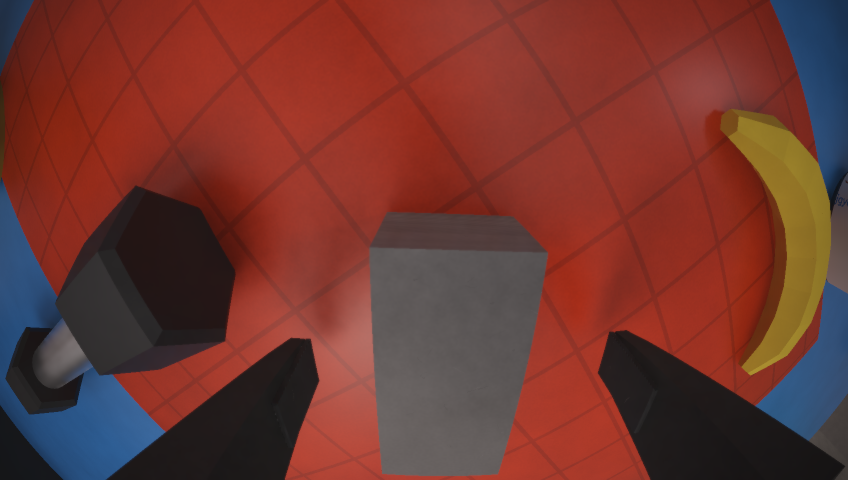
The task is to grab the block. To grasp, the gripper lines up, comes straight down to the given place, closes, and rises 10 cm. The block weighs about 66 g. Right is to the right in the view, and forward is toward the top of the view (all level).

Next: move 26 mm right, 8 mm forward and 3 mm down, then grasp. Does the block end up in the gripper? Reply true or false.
false

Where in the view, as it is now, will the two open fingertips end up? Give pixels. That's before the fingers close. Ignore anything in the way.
(404, 337) and (668, 320)

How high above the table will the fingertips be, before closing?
10 mm

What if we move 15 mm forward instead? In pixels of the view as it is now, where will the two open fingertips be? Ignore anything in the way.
(307, 316) and (614, 309)

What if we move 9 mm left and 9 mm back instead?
(292, 380) and (570, 378)
